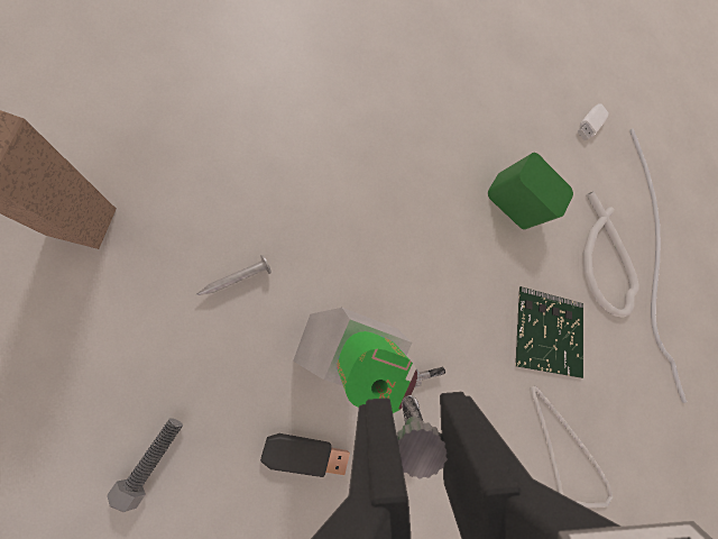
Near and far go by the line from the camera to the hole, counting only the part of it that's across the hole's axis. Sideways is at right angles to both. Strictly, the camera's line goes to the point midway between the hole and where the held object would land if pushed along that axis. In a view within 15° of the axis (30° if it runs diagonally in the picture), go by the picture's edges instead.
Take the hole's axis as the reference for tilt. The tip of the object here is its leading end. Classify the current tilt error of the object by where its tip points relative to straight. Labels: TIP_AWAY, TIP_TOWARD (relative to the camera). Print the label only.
TIP_AWAY
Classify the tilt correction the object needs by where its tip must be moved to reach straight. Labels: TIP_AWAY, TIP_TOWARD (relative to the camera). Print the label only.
TIP_TOWARD
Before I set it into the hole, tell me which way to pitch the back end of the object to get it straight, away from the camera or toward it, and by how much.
Away from the camera by 11°
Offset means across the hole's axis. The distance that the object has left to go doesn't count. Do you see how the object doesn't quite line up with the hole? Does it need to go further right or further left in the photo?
It needs to go further left.
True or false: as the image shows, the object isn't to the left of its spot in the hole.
True
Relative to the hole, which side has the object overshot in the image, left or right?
Right
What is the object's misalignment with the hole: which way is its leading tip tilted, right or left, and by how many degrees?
Right, 11 degrees
